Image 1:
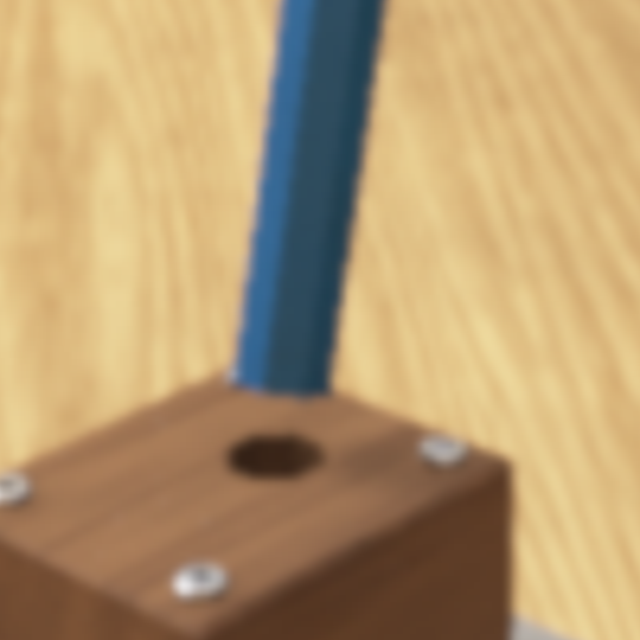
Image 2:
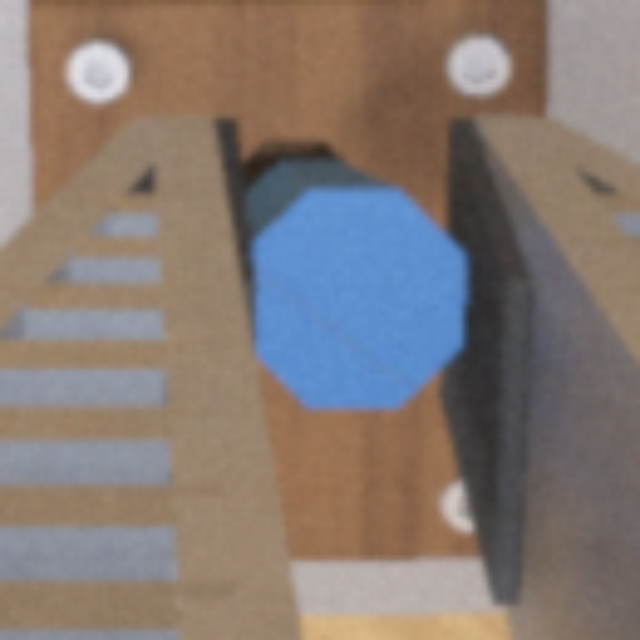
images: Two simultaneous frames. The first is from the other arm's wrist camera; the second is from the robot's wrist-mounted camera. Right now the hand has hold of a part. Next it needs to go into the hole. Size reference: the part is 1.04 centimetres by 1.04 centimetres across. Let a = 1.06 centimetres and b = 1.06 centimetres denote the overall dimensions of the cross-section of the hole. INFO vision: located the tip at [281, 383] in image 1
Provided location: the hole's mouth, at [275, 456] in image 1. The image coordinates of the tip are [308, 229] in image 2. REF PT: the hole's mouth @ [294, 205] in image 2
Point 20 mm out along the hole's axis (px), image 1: [266, 281]
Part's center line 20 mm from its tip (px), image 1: [307, 192]
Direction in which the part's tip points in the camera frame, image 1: [-0.15, 0.91, 0.39]
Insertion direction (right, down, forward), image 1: [0.01, 0.82, 0.57]
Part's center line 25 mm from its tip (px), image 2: [317, 242]
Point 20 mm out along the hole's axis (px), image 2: [303, 284]
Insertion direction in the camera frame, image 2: [0.02, -0.31, 0.95]
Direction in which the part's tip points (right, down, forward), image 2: [0.03, -0.06, 1.00]
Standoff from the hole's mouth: 9 mm
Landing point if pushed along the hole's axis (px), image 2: [304, 197]
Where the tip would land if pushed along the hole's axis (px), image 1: [285, 456]
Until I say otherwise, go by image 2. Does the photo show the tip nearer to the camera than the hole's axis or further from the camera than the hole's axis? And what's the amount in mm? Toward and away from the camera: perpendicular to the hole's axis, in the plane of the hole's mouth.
Nearer, 1 mm
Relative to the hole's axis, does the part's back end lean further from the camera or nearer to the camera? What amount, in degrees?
Nearer, 15°
